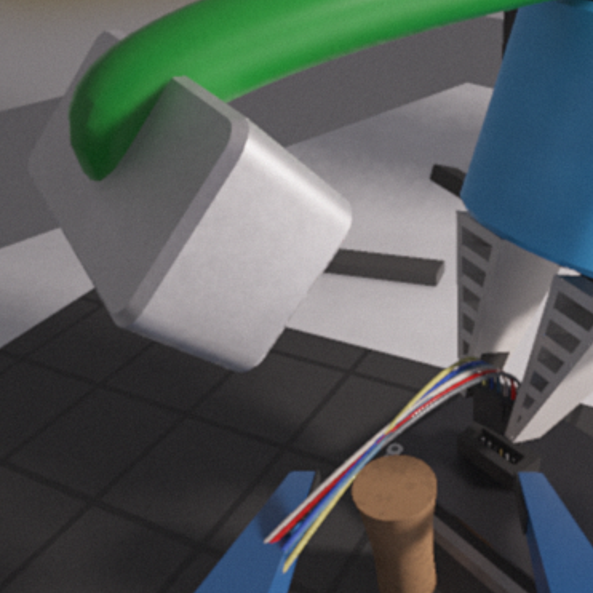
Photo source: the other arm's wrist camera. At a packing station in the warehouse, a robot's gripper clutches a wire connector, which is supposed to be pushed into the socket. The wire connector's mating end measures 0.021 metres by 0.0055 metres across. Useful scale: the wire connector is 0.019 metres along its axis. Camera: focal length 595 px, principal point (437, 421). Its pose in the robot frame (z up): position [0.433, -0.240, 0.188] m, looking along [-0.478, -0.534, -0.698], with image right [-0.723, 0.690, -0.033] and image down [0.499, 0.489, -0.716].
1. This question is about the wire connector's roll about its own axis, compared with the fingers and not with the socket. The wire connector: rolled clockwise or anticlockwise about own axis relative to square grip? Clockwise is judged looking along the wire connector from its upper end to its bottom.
Anticlockwise
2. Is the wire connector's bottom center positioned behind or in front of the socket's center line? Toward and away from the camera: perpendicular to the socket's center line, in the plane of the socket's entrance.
Behind
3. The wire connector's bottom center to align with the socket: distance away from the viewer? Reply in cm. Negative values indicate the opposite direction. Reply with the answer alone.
-0.43
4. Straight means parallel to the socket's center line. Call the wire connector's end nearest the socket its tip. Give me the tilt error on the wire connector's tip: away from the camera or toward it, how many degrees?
Away from the camera, 4°
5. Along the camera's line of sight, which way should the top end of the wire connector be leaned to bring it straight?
Away from the camera
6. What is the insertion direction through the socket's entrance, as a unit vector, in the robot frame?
[0.00, 0.00, -1.00]
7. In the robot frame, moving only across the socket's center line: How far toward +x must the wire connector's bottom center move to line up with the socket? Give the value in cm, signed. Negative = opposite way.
0.34
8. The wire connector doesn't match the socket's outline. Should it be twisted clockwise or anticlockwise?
clockwise
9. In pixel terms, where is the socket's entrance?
(498, 445)
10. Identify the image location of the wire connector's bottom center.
(499, 428)
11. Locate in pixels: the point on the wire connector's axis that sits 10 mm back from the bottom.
(501, 410)
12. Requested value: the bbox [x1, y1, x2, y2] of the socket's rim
[471, 427, 525, 465]
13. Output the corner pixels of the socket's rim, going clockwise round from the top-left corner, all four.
(471, 435), (482, 427), (525, 456), (514, 465)
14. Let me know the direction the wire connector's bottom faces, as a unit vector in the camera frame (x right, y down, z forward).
[0.02, 0.66, 0.75]
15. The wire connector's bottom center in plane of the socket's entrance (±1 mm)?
No
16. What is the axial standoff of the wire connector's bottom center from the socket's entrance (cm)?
0.49
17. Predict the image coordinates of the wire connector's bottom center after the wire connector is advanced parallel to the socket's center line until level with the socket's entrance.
(499, 437)
